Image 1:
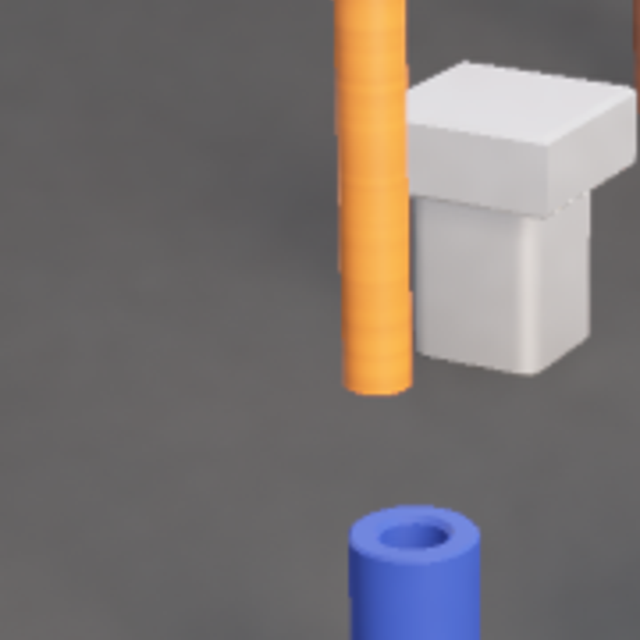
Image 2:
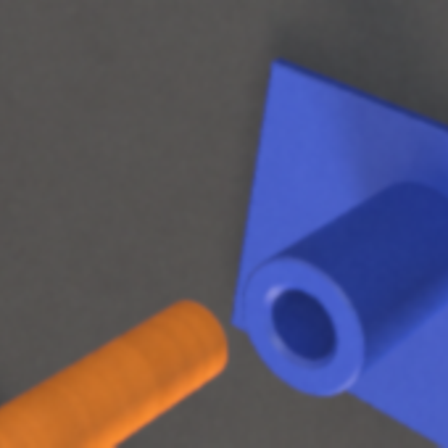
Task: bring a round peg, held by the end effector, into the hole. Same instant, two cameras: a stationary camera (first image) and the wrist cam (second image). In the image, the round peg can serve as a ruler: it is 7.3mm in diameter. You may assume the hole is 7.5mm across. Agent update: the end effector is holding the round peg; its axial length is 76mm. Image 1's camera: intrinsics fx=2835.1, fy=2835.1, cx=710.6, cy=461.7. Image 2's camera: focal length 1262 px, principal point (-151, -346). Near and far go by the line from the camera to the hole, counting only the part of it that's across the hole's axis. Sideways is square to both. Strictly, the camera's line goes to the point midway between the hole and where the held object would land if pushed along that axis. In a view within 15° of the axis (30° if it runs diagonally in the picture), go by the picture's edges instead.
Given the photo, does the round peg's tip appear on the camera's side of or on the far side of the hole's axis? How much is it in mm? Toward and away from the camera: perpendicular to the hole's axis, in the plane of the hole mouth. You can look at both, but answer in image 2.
0.0 mm

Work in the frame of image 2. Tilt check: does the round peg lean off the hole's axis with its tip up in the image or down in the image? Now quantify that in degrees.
0 degrees

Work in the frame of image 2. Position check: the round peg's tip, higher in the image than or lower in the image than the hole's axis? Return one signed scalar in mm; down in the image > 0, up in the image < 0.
-4.4
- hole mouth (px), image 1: (413, 532)
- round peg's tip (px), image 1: (377, 382)
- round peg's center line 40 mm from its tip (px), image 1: (369, 19)
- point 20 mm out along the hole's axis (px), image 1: (410, 362)
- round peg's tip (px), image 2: (195, 338)
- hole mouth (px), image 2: (299, 326)
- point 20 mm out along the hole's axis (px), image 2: (205, 392)
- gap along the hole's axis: 16.8 mm
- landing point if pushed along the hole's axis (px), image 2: (273, 288)
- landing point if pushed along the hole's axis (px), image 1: (380, 523)
